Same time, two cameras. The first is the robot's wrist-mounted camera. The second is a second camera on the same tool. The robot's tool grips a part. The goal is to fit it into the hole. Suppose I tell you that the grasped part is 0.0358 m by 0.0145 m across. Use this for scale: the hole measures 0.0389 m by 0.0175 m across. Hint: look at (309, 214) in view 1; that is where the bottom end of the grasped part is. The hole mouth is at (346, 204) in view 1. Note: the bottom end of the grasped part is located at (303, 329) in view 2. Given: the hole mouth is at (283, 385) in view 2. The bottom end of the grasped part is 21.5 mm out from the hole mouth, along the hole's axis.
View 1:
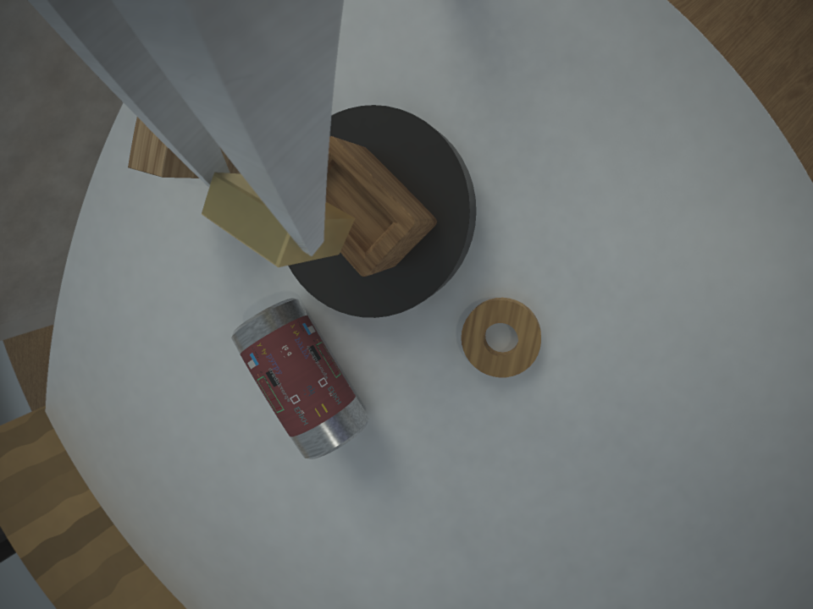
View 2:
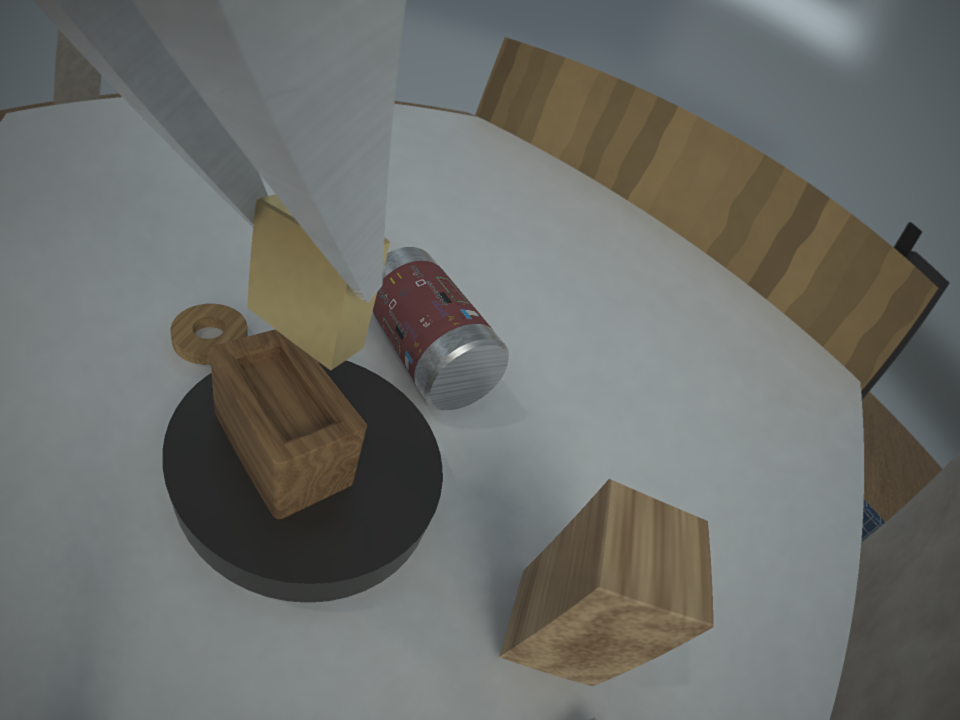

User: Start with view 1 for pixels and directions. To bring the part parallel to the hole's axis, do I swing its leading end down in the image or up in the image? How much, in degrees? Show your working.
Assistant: Leading end at (309, 214)
30 mm back along its center line: (256, 216)
If it were straight, that would be at (256, 216)
The difference has a component of 0.0 px up in the image
At about 3.26 px/mm, that's 0.0 / 3.26 = 0.0 mm
Its rear end leans asin(0.0 / 30) = 0° that way
=> 0°

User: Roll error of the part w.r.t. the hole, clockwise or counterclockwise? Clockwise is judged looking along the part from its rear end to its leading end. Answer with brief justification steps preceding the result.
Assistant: Across its leading end, its midline runs from (303, 229) to (316, 198)
Matched to the hole, that would run from (299, 226) to (320, 201)
So it's rolled about 17° counterclockwise
=> Counterclockwise

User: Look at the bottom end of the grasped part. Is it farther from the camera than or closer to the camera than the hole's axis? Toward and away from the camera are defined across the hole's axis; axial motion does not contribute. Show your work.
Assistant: View 1: leading end at (309, 214), hole at (346, 204)
View 2: leading end at (303, 329), hole at (283, 385)
Let g be the gap along the axis, d the offset away from view 1's camera, and s the offset downward in view 1
s ≈ 3.7 mm
In view 1 it looks 13.3 mm out along the axis: 0.47 g + 0.88 d - 0.02 s = 13.3
In view 2 it looks 16.9 mm out along the axis: 0.71 g - 0.21 d + 0.68 s = 16.9
Solving: g = 21.4 mm, d = 3.8 mm
=> Farther

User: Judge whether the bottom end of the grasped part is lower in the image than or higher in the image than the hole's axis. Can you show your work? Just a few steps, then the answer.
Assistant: Leading end at (309, 214), hole at (346, 204)
Gap along the axis ≈ 21.5 mm
Pushed straight in, it lands at (338, 213)
Its miss has a component of 8.8 px down in the image
Scale that way ≈ 2.4 px/mm
Offset = 8.8 / 2.4 = 3.7 mm
=> Lower
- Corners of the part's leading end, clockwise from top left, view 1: (283, 179), (353, 219), (339, 251), (271, 210)
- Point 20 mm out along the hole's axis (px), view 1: (320, 204)
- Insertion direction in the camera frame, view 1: [0.33, -0.21, 0.92]
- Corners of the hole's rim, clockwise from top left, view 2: (236, 354), (281, 342), (336, 418), (286, 437)
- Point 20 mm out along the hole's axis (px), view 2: (287, 336)
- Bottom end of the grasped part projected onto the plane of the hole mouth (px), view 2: (297, 380)
